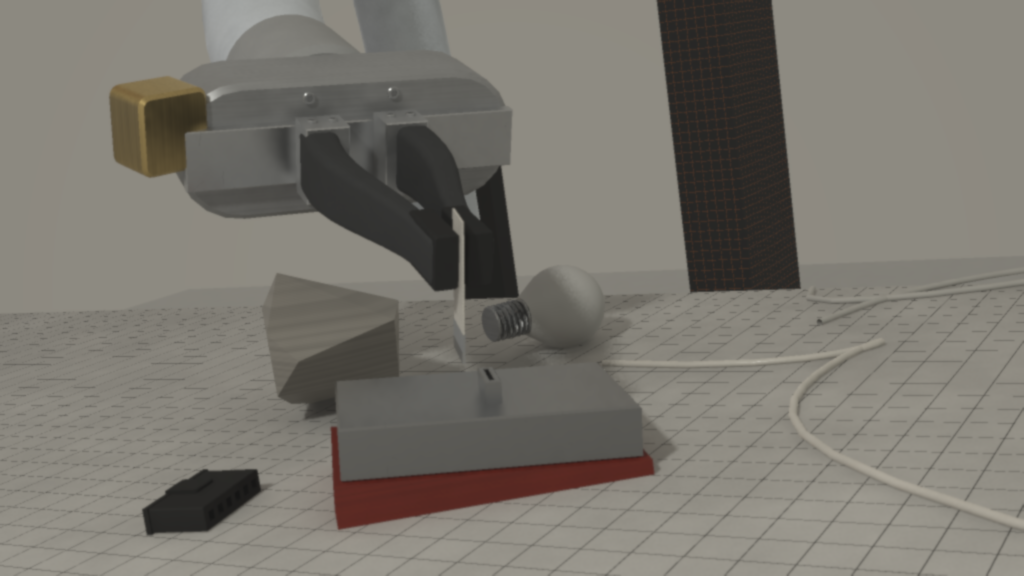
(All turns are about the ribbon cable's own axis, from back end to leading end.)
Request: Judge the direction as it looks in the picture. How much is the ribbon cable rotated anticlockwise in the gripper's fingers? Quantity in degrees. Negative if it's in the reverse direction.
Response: -11

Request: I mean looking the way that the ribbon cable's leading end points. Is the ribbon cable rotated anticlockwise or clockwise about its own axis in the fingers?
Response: clockwise
